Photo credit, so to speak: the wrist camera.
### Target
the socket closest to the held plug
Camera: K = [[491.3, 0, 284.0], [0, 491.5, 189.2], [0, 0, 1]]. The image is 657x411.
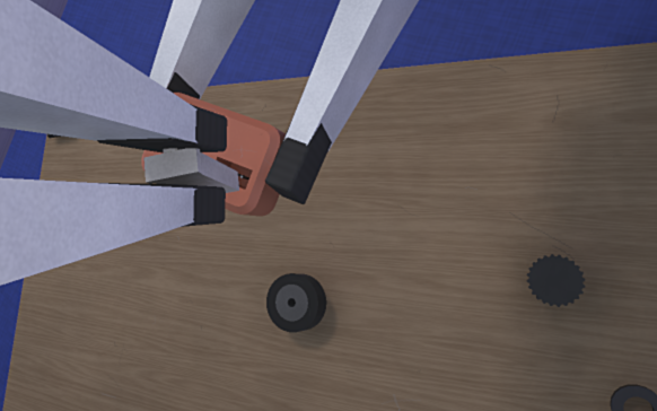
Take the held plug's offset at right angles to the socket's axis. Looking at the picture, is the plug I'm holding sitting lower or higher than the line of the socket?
lower
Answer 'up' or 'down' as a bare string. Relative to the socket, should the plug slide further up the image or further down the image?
up
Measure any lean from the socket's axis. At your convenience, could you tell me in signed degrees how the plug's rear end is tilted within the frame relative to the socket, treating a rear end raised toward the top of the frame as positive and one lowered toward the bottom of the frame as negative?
+5°
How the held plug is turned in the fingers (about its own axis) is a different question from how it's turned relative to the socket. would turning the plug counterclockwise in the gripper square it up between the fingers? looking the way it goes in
no
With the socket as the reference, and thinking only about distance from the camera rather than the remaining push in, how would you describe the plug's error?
Closer to the camera than the target
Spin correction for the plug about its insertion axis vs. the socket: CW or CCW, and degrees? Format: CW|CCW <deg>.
CW 31
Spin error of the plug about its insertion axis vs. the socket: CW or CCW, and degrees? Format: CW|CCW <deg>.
CCW 31
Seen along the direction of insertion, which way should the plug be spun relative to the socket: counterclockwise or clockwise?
It should be spun clockwise.
